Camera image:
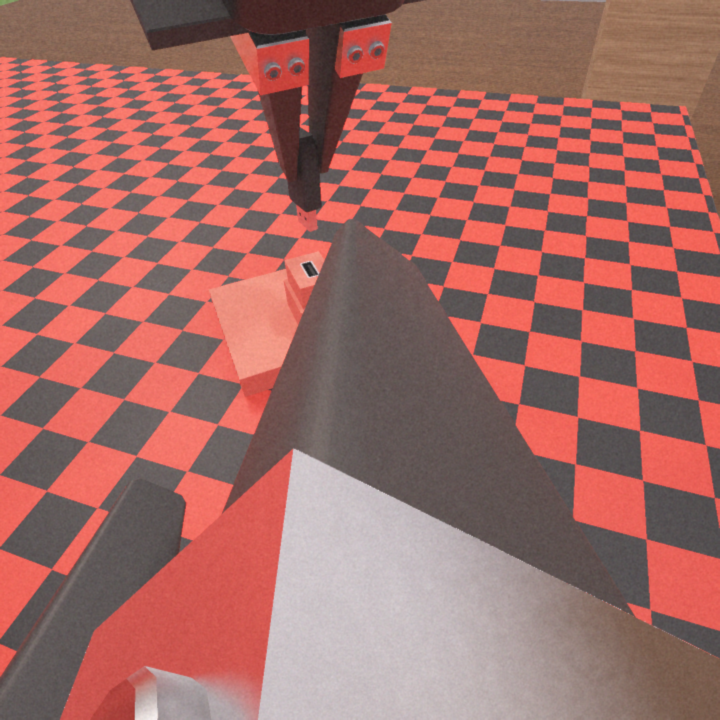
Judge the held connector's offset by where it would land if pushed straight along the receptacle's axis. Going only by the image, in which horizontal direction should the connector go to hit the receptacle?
Leftward
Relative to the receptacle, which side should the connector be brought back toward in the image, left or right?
Left
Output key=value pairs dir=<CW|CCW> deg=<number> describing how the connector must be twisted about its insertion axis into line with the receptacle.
dir=CW deg=11
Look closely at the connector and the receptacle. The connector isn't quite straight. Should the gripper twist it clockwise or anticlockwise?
clockwise
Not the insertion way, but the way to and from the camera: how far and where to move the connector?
16.2 mm closer to the camera
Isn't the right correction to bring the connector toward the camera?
Yes
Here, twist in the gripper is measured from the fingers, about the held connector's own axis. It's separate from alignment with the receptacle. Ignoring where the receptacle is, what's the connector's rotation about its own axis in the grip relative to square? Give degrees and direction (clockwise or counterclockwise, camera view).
8° counterclockwise
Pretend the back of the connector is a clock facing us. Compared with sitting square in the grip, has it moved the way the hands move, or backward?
It has moved backward, 8°.
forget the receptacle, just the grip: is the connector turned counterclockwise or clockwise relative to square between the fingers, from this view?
counterclockwise
